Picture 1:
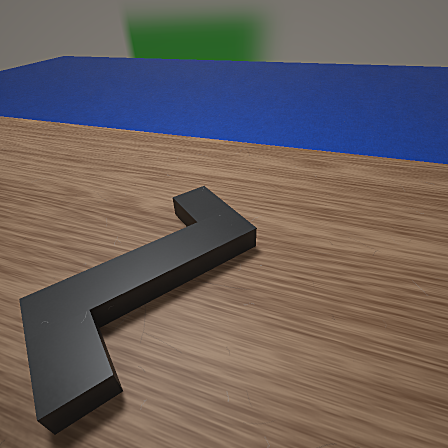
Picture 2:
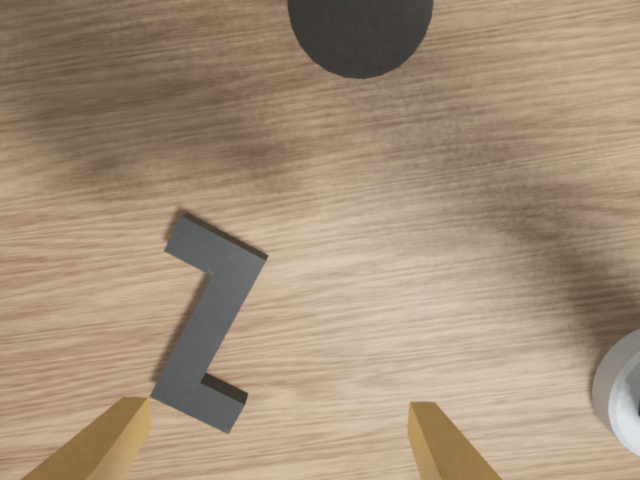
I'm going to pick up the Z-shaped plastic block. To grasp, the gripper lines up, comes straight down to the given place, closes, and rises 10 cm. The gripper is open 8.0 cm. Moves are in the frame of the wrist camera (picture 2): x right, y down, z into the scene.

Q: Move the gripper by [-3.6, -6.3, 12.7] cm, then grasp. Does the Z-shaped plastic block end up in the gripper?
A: No

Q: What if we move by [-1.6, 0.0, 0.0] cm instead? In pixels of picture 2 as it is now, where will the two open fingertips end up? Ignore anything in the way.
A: [99, 411] and [357, 415]

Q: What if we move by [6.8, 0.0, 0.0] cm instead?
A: [369, 412] and [626, 416]

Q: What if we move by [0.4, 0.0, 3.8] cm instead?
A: [198, 374] and [399, 377]

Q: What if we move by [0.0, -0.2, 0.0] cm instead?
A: [150, 406] and [408, 410]

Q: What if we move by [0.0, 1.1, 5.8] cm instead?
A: [200, 387] and [382, 390]

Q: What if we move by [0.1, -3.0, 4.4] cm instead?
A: [193, 297] and [388, 300]
